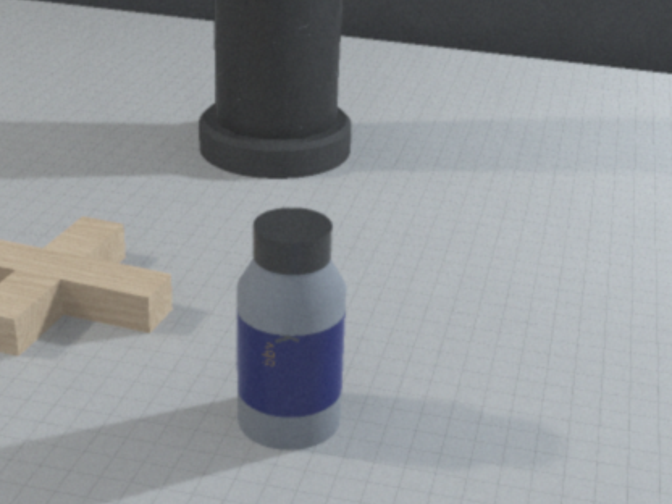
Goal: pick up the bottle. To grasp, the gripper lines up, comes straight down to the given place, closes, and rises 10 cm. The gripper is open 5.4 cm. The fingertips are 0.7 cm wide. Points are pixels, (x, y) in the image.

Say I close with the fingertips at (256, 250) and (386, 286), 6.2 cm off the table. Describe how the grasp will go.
It slips out of the fingers as they lift.
